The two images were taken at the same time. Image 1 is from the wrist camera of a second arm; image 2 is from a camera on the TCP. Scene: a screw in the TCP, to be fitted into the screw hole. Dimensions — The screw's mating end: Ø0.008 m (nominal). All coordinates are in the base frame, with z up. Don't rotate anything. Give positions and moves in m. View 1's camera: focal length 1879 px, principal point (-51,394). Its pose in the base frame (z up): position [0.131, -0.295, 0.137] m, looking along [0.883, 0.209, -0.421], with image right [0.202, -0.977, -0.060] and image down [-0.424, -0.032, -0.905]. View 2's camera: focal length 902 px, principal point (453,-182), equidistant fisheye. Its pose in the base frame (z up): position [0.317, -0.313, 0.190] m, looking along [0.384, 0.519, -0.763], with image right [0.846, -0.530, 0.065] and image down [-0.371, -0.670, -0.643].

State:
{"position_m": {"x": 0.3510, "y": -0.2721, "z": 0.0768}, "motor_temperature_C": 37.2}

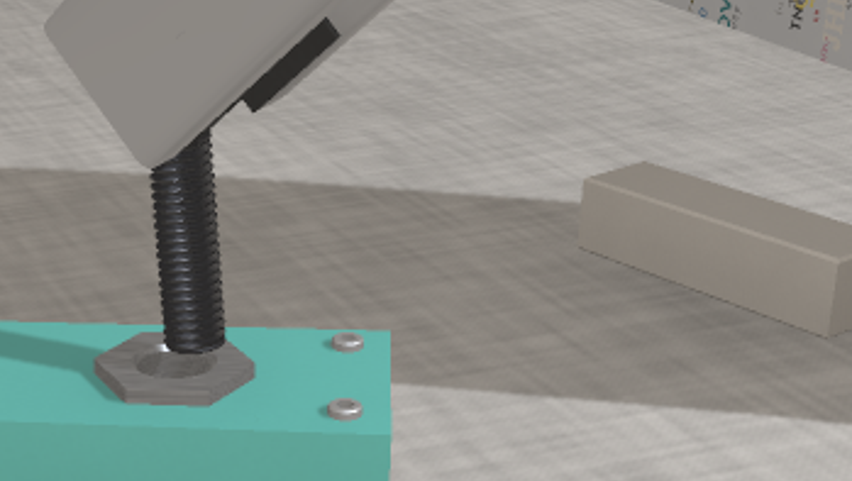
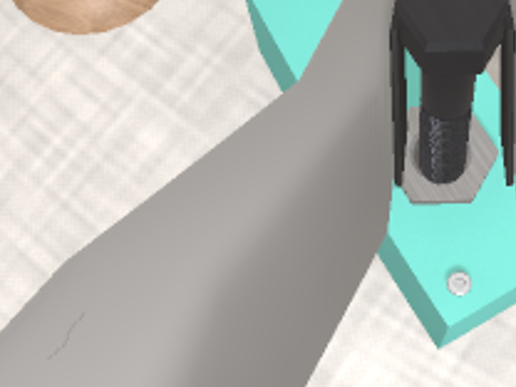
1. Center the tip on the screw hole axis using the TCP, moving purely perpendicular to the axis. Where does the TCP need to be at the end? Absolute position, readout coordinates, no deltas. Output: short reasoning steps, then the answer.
Now at {"x": 0.3510, "y": -0.2721, "z": 0.0768}
Move by {"x": 0.0017, "y": 0.0029, "z": 0.0000}
x: 0.3510 + 0.0017 = 0.3527
y: -0.2721 + 0.0029 = -0.2692
z: 0.0768 + 0.0000 = 0.0768
So: {"x": 0.3527, "y": -0.2692, "z": 0.0768}
